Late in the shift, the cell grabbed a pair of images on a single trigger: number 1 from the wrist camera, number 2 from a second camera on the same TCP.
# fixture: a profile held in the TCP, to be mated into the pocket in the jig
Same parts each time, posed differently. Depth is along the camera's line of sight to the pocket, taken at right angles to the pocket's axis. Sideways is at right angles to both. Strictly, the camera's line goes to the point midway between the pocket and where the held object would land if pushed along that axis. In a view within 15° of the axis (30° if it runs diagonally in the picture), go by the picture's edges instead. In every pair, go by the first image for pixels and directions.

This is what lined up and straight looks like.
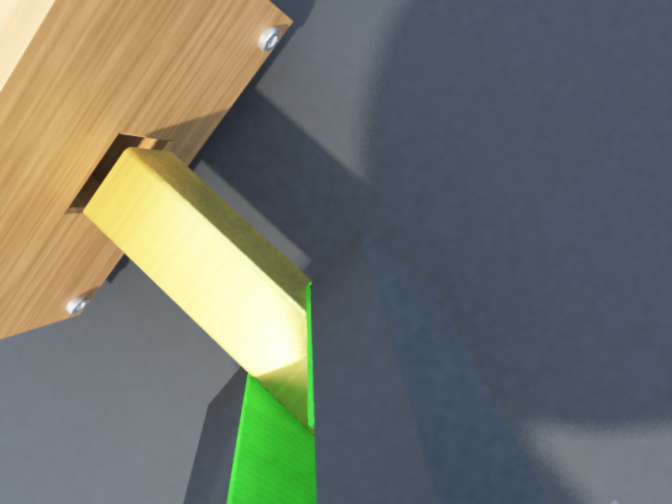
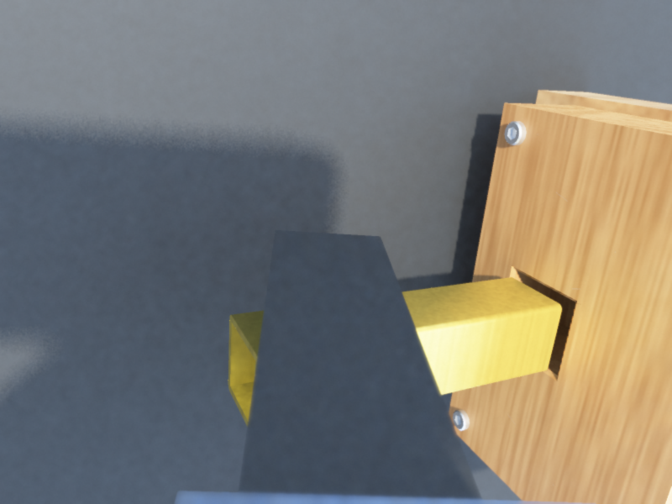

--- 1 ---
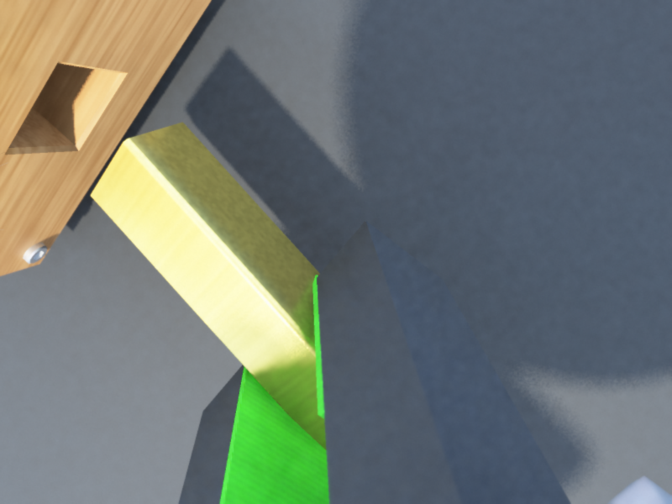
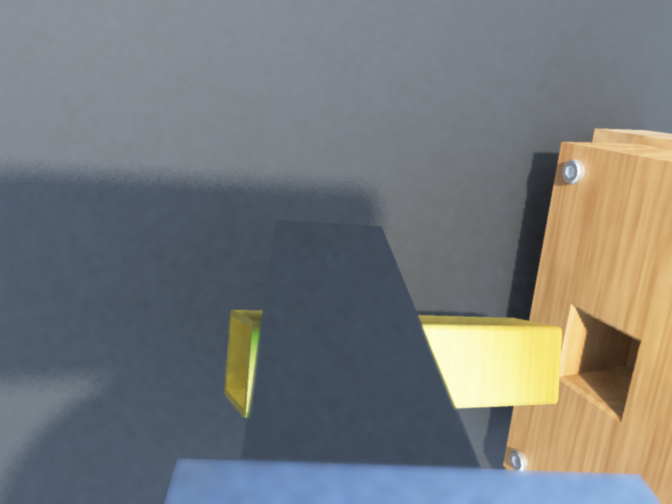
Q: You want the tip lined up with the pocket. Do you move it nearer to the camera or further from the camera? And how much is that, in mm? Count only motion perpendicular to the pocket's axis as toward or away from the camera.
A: nearer, 4 mm
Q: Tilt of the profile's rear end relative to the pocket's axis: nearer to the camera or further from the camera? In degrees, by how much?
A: further, 3°
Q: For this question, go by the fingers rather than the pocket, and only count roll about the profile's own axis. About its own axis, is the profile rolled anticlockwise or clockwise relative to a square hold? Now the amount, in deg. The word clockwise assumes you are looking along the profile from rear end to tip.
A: anticlockwise, 20°
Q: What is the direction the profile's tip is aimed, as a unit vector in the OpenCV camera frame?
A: [-0.67, -0.74, 0.01]
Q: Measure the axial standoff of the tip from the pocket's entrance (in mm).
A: 13 mm

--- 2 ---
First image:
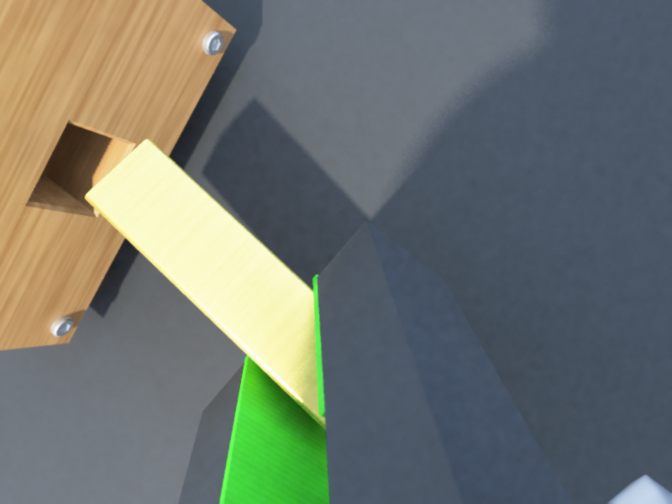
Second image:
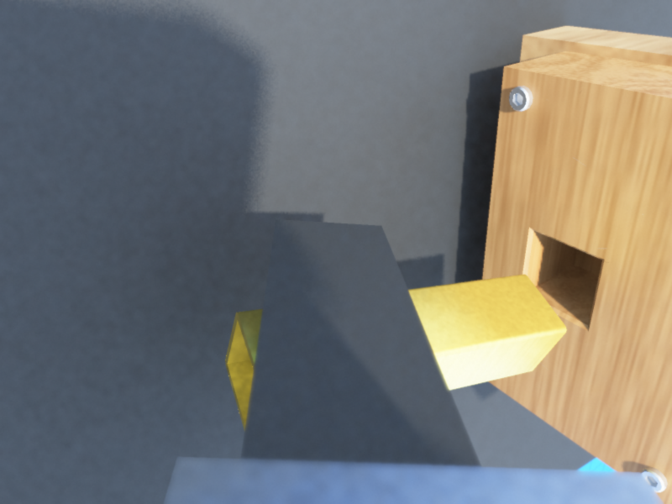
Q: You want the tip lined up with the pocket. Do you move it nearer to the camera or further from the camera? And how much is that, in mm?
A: further, 4 mm
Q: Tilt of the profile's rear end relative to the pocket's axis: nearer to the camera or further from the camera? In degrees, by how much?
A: further, 13°
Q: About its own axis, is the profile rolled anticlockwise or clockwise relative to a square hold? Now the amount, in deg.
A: clockwise, 25°
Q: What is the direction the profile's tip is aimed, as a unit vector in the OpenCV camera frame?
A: [-0.74, -0.66, 0.13]
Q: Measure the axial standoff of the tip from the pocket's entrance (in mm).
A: 13 mm

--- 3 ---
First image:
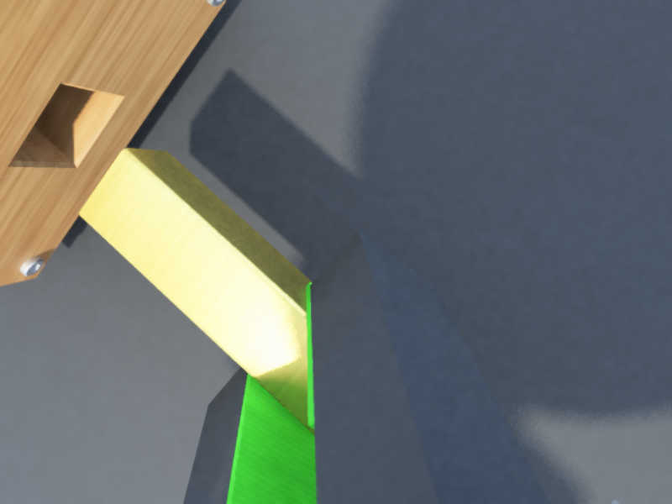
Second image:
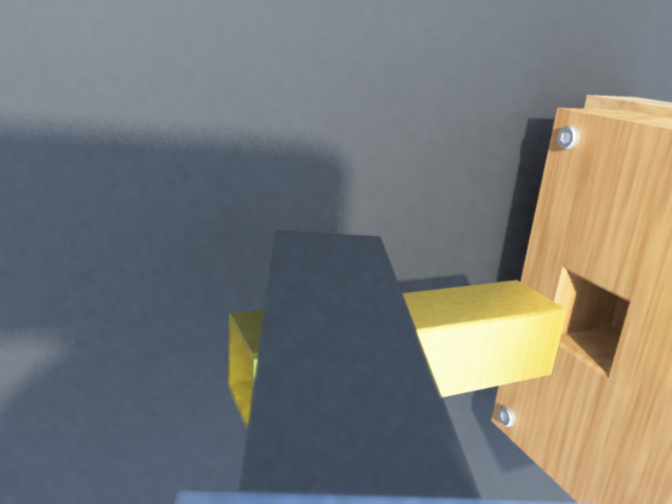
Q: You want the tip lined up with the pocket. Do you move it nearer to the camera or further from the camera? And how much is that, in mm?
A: nearer, 1 mm
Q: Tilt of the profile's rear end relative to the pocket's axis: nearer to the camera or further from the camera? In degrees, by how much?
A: 0°
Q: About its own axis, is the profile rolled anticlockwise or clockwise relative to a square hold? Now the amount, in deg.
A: 0°
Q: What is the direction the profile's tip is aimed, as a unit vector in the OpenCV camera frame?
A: [-0.74, -0.66, 0.10]
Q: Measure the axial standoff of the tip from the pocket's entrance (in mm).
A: 14 mm

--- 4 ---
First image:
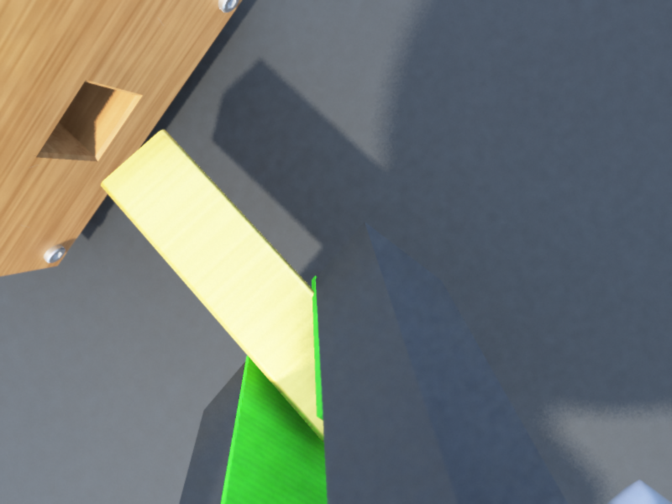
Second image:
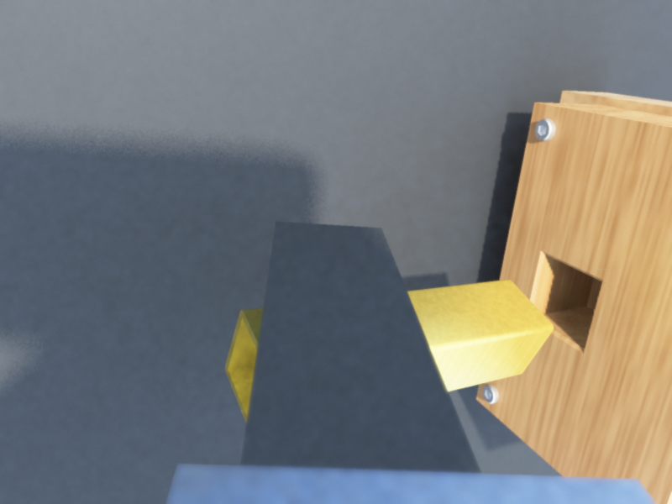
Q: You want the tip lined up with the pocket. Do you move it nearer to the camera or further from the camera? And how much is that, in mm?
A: further, 4 mm
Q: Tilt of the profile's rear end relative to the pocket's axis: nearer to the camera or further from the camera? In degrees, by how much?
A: nearer, 3°
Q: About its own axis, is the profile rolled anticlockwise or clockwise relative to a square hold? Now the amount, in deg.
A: clockwise, 19°
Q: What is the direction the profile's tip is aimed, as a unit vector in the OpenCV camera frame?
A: [-0.68, -0.71, 0.19]
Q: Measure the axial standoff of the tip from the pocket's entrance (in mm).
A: 17 mm
